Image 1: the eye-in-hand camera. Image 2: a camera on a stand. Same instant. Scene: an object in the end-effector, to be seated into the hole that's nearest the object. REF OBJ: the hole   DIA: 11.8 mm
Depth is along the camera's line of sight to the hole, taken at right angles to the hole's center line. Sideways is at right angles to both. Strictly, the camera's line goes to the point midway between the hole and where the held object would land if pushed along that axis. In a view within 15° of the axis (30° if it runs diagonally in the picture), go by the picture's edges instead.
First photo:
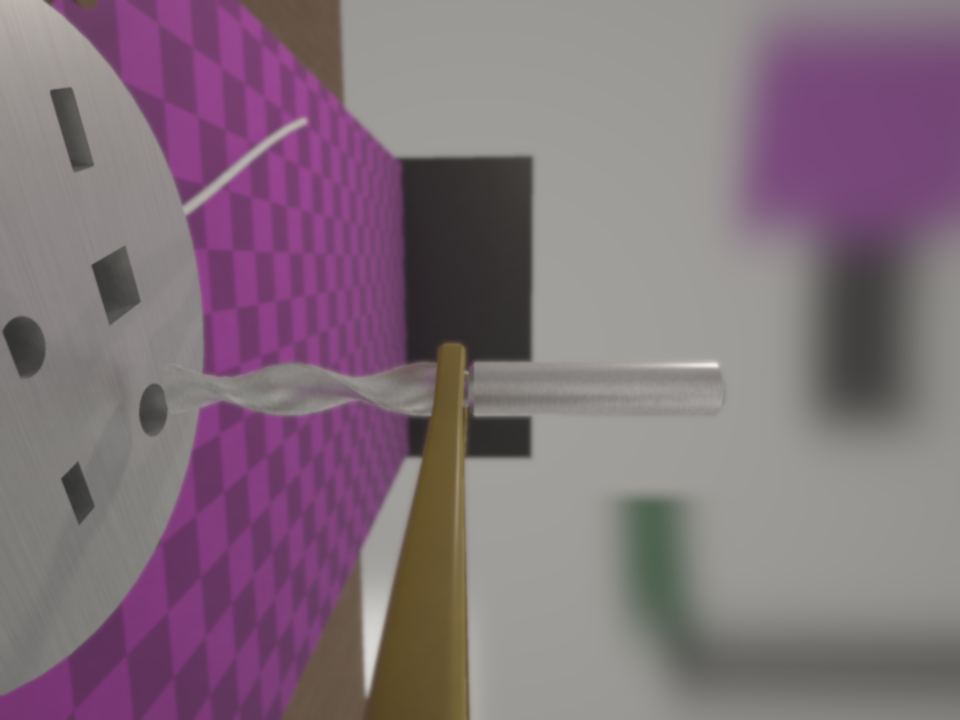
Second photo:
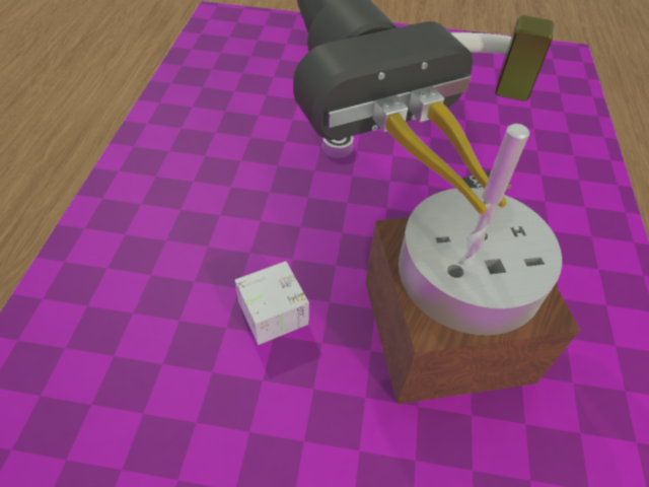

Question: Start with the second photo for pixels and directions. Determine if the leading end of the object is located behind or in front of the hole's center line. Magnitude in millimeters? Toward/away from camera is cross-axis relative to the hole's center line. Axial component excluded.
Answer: behind, 5.5 mm

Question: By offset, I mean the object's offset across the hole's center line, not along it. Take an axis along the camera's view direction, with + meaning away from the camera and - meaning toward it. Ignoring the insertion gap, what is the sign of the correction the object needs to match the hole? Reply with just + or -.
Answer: -

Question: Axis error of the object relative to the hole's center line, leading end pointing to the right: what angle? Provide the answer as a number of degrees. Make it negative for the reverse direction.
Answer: 0.1

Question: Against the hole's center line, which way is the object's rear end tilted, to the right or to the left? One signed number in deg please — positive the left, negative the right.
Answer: 0.1

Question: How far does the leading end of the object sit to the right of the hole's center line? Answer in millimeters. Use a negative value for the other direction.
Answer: 4.2

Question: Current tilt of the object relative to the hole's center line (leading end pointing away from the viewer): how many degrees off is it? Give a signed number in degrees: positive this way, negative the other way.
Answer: 0.5
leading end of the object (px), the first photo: [170, 388]
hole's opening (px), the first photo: [153, 410]
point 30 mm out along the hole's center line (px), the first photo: [288, 410]
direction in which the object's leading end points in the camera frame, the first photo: [-1.00, 0.00, 0.02]
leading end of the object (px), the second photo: [465, 262]
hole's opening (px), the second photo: [455, 271]
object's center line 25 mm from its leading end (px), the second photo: [474, 239]
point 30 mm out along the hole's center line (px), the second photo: [466, 244]
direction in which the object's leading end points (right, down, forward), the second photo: [-0.03, 0.63, 0.78]
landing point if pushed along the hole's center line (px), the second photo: [463, 267]
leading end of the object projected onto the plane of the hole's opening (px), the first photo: [141, 388]
